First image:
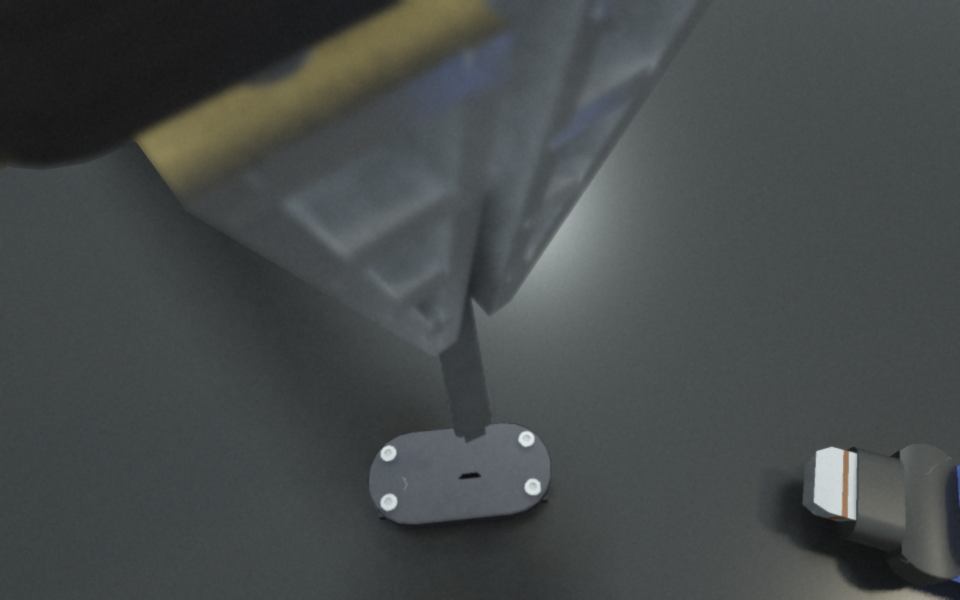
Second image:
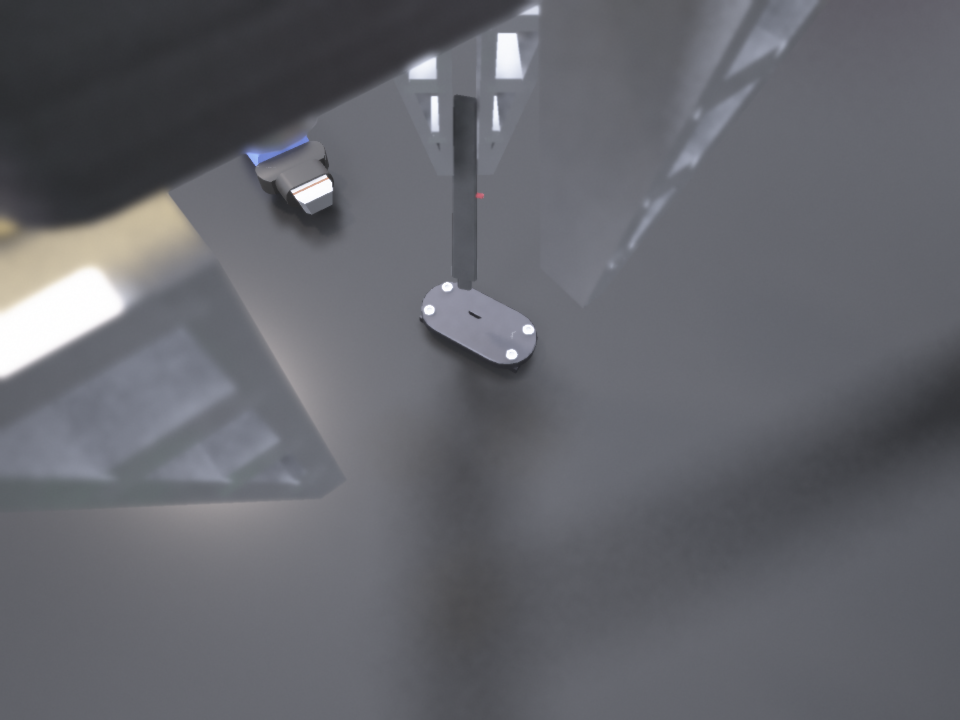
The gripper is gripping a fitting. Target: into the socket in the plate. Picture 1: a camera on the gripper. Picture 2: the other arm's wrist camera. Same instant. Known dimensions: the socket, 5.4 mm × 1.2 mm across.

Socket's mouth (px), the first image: (469, 475)
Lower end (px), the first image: (475, 437)
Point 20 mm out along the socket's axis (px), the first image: (463, 448)
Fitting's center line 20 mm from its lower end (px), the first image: (468, 401)
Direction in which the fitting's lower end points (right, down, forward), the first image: [0.06, 0.54, 0.84]
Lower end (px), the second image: (464, 288)
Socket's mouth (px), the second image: (474, 315)
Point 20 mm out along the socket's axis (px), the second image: (475, 283)
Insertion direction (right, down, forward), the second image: [-0.02, 0.47, 0.88]
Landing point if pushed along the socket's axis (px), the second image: (464, 317)
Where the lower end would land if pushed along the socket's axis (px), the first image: (480, 463)
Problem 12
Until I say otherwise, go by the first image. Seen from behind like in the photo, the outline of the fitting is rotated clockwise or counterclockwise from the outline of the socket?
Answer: counterclockwise
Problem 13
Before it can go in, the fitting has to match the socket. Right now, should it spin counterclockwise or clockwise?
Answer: clockwise
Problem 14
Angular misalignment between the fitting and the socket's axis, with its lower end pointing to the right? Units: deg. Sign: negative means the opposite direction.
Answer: 0
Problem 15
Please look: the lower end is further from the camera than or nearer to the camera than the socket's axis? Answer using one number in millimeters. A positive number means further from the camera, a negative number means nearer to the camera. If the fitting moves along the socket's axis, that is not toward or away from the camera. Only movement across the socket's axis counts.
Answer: 2.5
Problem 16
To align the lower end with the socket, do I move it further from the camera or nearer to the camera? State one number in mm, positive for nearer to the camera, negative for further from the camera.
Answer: 2.5
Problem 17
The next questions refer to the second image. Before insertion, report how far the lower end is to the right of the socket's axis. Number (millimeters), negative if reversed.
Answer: -3.8
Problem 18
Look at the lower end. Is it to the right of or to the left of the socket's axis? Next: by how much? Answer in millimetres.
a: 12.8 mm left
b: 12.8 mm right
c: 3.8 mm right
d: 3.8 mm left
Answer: d
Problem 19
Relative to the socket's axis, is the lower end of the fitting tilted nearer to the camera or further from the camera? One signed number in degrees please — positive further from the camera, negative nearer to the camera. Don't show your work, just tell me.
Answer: 0
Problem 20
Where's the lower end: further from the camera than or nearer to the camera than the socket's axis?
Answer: Nearer
